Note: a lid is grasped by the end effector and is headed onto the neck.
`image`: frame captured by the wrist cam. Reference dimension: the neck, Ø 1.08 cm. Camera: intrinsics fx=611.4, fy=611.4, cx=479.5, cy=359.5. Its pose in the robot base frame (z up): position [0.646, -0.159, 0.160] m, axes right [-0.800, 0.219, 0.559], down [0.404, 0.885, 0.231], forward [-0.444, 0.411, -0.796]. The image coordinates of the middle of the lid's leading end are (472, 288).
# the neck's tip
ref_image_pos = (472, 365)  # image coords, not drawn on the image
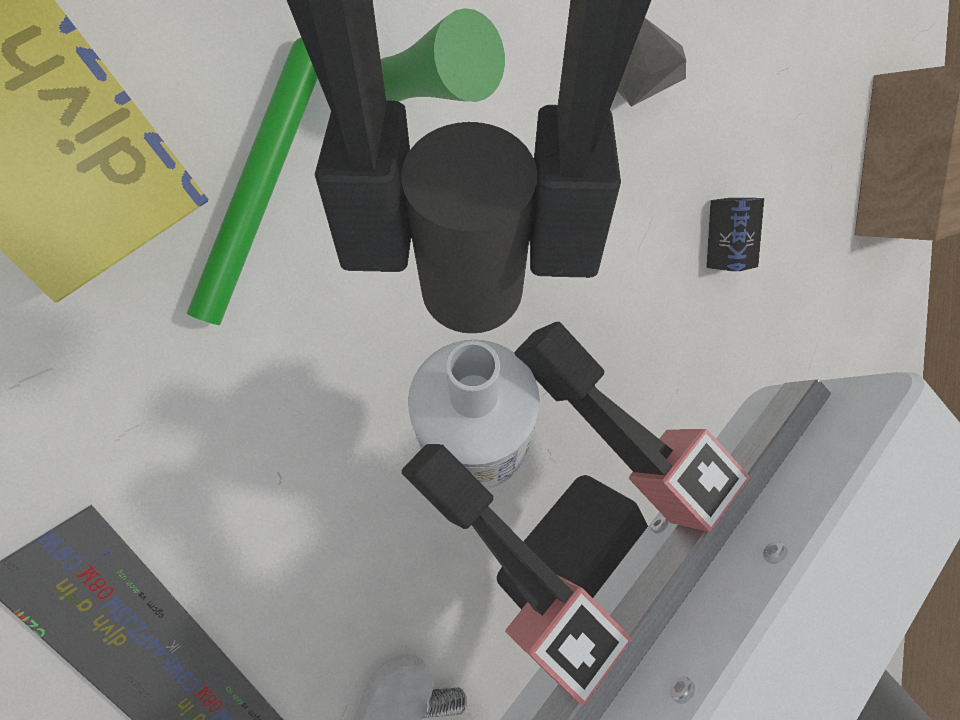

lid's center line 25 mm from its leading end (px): (469, 188)
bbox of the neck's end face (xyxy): [445, 340, 500, 390]
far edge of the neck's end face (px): (471, 340)
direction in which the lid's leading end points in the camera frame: [0.00, 0.39, 0.92]
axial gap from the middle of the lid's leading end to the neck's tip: 25.3 mm
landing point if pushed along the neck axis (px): (473, 351)
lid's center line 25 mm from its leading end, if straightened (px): (469, 189)

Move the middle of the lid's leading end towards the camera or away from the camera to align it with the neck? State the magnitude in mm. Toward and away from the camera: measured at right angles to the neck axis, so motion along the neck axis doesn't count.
towards, 3.0 mm

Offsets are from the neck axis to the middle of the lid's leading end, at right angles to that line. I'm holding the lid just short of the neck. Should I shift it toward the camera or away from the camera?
I should shift it toward the camera.

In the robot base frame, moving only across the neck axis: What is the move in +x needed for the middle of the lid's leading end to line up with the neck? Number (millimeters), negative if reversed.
1.8

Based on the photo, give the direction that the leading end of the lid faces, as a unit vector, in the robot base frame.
[-0.25, 0.73, -0.64]
